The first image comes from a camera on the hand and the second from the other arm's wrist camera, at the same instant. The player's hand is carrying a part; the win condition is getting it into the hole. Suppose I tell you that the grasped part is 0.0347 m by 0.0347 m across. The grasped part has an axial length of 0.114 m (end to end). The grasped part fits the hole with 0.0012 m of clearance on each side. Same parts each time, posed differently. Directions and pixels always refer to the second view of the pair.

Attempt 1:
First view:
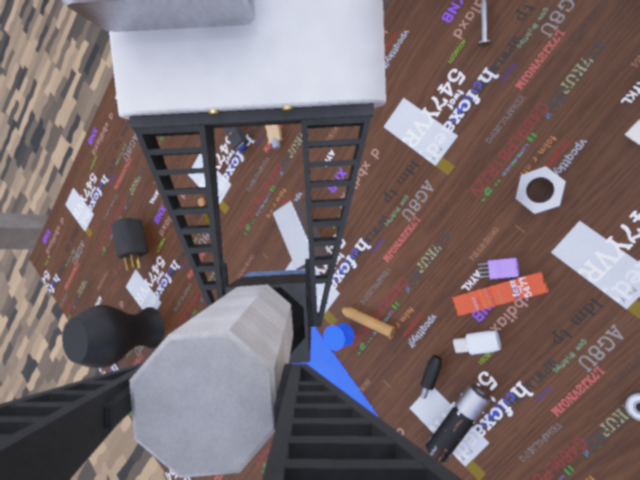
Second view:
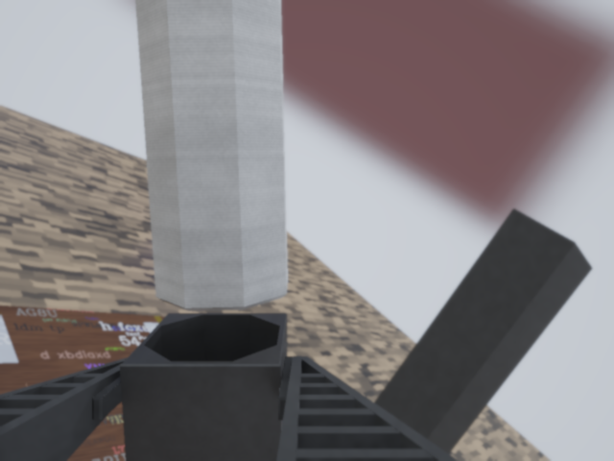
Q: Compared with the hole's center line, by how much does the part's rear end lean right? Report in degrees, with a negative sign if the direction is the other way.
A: -1
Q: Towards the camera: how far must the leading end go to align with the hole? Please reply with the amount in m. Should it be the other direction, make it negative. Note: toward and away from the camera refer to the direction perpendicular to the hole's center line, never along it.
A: -0.0050
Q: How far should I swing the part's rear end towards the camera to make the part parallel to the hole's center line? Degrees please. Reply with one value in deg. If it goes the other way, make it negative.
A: 0
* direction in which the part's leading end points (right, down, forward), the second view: [0.02, 0.99, 0.15]

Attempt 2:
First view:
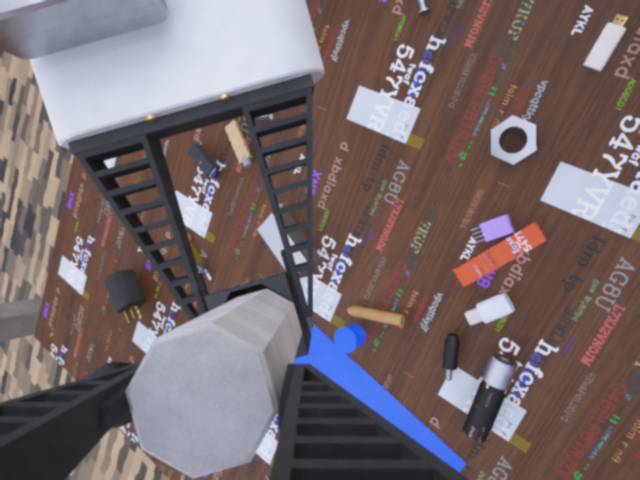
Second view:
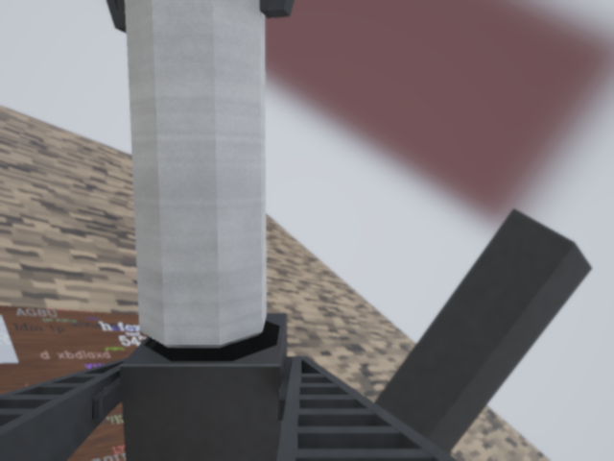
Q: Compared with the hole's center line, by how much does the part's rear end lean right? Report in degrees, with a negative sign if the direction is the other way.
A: 0
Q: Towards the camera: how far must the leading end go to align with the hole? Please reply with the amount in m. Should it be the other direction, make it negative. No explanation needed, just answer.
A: 0.0025
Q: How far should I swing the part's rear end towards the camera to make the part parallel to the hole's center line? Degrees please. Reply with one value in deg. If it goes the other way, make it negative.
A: 0
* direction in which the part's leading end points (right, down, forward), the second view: [-0.01, 0.99, 0.14]

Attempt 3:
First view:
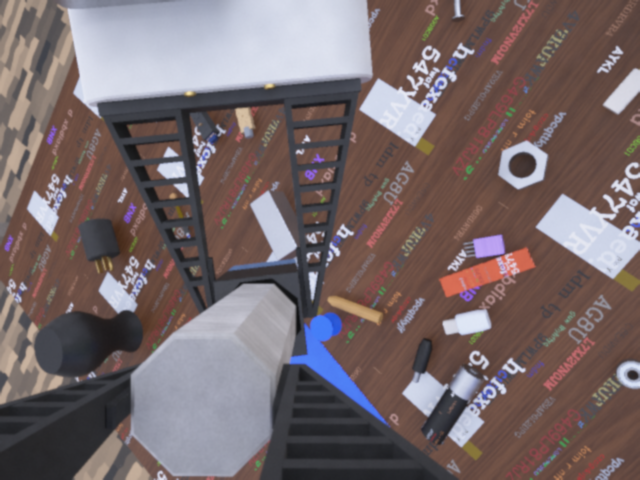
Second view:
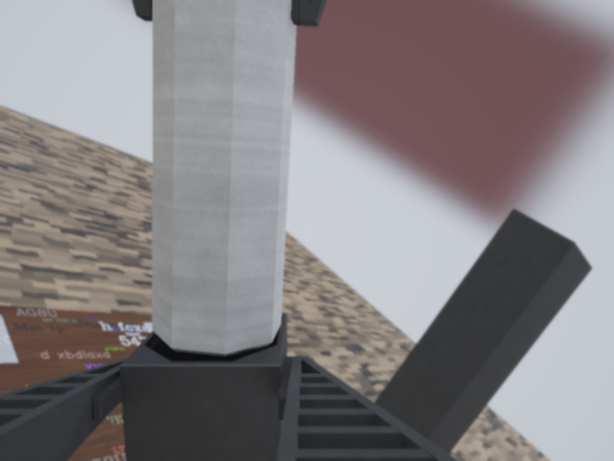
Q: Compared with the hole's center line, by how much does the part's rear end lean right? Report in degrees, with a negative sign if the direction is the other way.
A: 3
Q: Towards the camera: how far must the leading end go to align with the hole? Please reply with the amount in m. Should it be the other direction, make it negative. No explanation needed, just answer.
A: 0.0002
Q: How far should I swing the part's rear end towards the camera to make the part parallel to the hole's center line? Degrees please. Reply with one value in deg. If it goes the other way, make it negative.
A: -2
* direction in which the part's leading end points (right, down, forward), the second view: [-0.06, 0.98, 0.17]

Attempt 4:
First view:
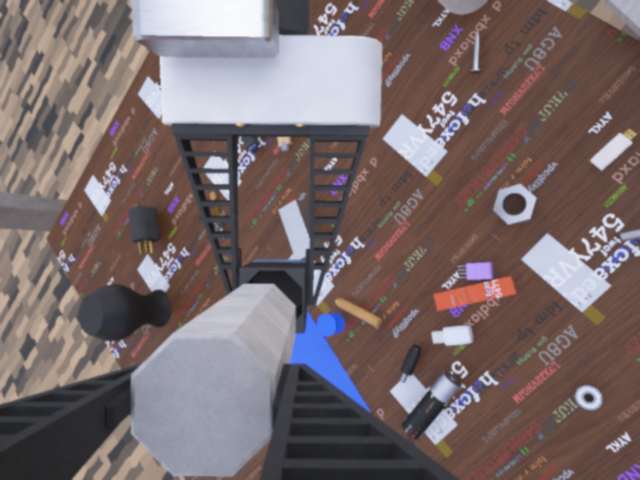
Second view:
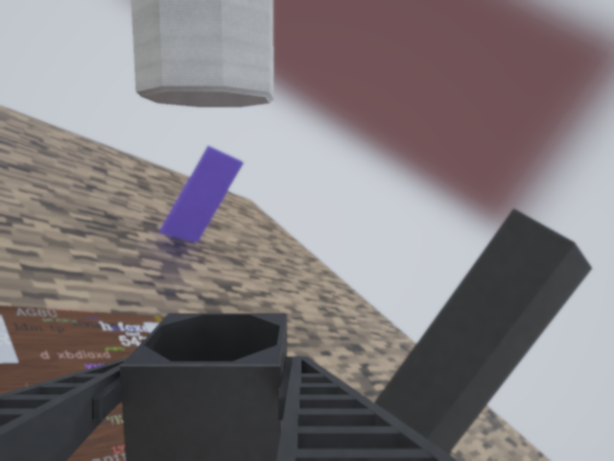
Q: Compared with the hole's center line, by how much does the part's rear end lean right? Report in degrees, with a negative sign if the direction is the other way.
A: 0
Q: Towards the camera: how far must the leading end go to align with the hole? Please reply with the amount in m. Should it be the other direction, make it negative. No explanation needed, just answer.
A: 0.0000
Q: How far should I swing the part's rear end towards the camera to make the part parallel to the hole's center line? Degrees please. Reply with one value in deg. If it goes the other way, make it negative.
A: 0
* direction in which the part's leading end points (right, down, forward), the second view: [0.00, 0.99, 0.15]
